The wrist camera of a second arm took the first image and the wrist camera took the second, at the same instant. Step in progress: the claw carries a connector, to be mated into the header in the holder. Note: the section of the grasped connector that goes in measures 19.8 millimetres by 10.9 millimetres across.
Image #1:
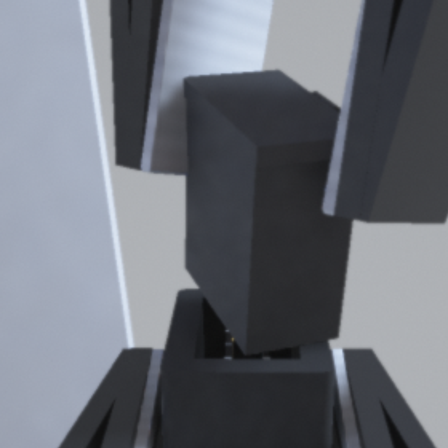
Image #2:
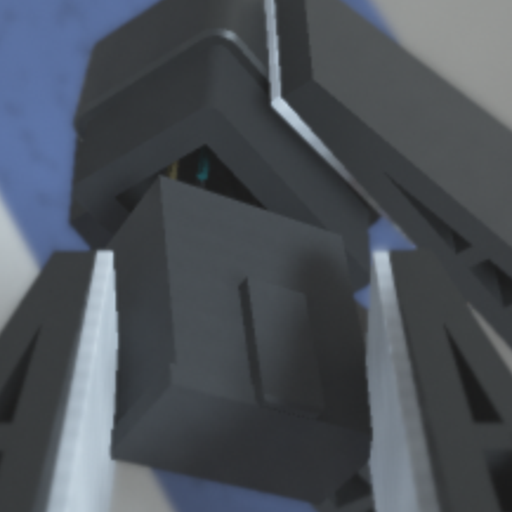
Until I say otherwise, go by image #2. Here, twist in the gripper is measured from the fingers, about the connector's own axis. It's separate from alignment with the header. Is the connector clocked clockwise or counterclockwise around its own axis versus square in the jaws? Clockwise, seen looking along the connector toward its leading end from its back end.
clockwise

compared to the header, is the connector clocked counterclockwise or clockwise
counterclockwise

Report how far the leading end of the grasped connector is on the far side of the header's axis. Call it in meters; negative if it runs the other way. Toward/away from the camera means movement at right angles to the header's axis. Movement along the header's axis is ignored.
-0.002

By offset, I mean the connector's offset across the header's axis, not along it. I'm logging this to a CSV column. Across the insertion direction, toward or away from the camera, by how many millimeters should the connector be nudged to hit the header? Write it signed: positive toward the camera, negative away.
-2

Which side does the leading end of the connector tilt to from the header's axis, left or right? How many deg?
left, 9.6°

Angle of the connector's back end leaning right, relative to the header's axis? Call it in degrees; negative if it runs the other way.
+9.6

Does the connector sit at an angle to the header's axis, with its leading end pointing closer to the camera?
yes

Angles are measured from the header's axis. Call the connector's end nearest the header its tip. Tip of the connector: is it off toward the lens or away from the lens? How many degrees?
Toward the lens, 7.0°

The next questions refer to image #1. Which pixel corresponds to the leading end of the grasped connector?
(257, 303)

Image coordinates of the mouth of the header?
(247, 325)

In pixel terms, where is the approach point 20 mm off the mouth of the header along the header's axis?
(247, 149)

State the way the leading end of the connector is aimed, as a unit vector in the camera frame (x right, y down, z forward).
[-0.04, 0.83, 0.55]

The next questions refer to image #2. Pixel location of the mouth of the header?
(224, 237)

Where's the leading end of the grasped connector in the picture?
(223, 239)

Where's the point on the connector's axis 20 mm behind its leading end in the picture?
(246, 415)

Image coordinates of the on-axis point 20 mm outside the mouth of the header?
(209, 390)

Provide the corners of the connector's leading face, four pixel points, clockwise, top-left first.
(159, 172), (341, 233), (280, 298), (104, 246)

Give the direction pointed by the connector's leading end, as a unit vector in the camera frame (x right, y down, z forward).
[-0.10, -0.74, 0.66]

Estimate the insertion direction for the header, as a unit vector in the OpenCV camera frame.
[0.06, -0.65, 0.76]

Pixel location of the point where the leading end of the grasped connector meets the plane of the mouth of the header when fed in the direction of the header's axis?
(225, 224)

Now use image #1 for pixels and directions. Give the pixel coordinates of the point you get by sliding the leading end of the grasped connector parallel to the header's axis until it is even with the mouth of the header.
(257, 321)

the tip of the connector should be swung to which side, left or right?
right

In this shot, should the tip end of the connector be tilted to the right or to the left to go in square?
It should be tilted to the right.
